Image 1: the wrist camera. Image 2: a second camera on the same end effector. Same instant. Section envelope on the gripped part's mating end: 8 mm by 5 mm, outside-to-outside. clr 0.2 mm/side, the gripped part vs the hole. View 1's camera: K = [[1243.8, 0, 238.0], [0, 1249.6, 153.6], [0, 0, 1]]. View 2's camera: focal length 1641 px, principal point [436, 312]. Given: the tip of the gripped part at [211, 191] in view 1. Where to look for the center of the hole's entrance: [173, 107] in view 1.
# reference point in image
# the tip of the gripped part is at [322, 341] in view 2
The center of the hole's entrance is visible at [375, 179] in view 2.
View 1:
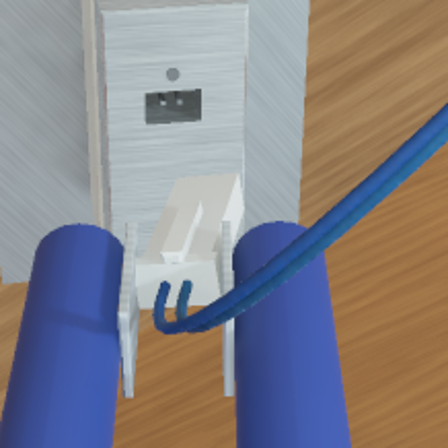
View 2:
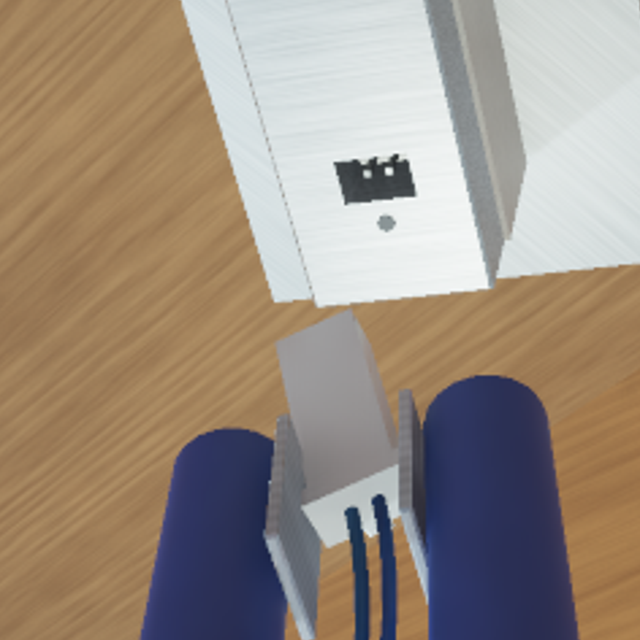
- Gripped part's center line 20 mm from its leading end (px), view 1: [183, 267]
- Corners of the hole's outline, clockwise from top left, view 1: [144, 93], [201, 88], [201, 120], [145, 125]
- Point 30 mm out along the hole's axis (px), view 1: [207, 216]
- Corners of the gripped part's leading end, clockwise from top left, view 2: [274, 340], [350, 306], [370, 343], [296, 376]
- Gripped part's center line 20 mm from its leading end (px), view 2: [357, 474]
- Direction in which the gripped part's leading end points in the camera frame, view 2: [-0.20, -0.56, 0.80]
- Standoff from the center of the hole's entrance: 28 mm
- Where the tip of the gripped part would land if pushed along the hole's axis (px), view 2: [374, 201]
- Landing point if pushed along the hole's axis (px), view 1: [178, 90]
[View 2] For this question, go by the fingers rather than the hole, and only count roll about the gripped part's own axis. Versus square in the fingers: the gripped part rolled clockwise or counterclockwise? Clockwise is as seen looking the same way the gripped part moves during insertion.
Counterclockwise
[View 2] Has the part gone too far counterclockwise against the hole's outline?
Yes
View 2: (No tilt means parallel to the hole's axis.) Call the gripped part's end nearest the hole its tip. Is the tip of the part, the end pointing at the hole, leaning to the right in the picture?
No
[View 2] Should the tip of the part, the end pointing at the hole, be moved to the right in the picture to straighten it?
Yes
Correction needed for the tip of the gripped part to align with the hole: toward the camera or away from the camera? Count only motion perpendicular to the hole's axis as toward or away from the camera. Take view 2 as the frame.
Toward
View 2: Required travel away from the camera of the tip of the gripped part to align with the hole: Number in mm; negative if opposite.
-3
